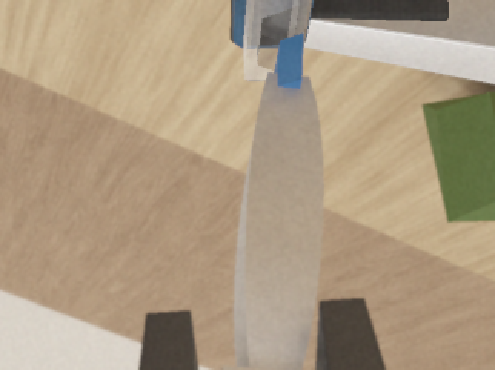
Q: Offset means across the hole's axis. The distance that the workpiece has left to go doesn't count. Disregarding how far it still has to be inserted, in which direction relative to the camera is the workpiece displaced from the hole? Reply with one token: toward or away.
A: away
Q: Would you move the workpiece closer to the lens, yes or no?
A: Yes
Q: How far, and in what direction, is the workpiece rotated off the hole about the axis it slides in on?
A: 3 degrees clockwise
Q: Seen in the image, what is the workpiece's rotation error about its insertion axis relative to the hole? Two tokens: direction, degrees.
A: clockwise 3
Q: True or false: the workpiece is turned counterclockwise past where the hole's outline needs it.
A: False
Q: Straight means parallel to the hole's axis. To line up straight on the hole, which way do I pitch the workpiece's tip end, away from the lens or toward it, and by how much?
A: Toward the lens, 11°
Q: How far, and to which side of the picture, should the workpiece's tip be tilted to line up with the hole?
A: 4° to the left
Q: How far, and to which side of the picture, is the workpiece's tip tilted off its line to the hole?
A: 4° to the right
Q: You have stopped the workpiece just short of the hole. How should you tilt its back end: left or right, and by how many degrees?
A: Right, 4°
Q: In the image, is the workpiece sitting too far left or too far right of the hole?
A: Right
